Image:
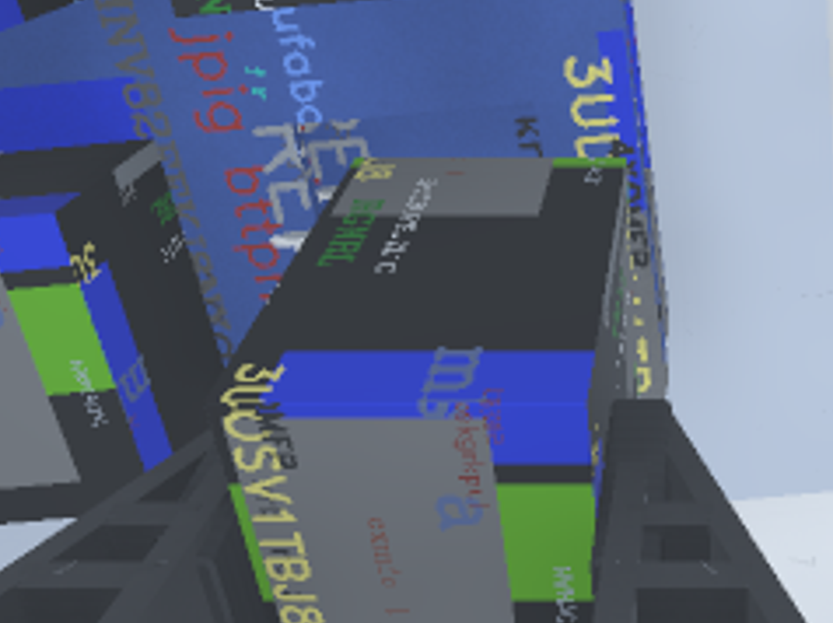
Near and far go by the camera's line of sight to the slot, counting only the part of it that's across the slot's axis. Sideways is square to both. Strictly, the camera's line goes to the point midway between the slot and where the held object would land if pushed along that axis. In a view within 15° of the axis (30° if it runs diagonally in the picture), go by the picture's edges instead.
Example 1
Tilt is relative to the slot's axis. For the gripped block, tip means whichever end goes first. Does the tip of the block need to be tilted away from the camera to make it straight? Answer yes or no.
yes
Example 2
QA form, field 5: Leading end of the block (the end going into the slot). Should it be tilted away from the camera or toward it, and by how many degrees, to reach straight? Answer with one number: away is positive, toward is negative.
8°
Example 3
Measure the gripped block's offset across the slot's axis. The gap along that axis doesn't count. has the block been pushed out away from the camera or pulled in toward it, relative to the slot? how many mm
pulled in toward the camera, 7 mm
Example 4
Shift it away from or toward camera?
Away
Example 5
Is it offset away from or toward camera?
Toward
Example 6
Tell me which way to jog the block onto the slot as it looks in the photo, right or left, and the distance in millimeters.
Left, 12 millimeters
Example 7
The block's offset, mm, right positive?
12 mm
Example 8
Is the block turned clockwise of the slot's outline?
Yes.
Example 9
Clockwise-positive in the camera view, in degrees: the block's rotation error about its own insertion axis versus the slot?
5°
